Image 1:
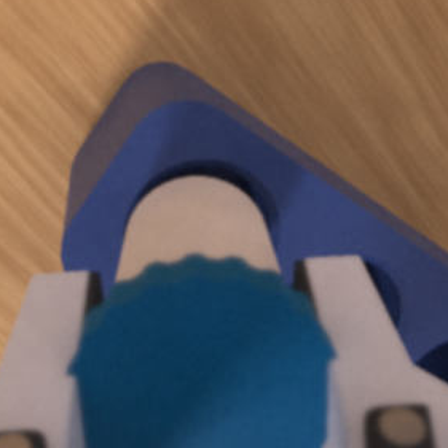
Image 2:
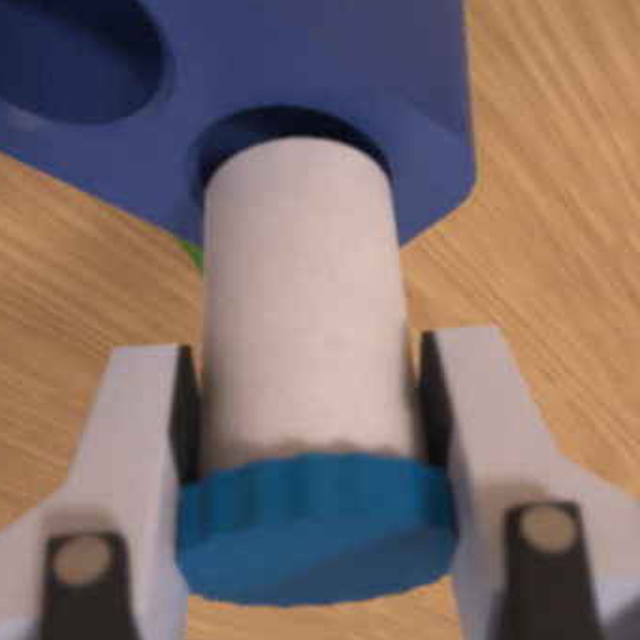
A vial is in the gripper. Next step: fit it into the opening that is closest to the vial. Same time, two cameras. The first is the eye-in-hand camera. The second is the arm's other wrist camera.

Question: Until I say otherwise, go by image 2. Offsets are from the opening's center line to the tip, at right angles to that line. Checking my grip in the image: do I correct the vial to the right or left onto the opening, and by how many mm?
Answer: Left, 1.7 mm

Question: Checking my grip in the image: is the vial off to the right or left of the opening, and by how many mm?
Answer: Right, 1.7 mm

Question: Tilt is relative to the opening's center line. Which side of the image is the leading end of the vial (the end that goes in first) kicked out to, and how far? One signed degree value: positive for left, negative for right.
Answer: 6°

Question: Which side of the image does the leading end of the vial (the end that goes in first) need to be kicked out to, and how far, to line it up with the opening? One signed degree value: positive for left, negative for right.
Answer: -6°
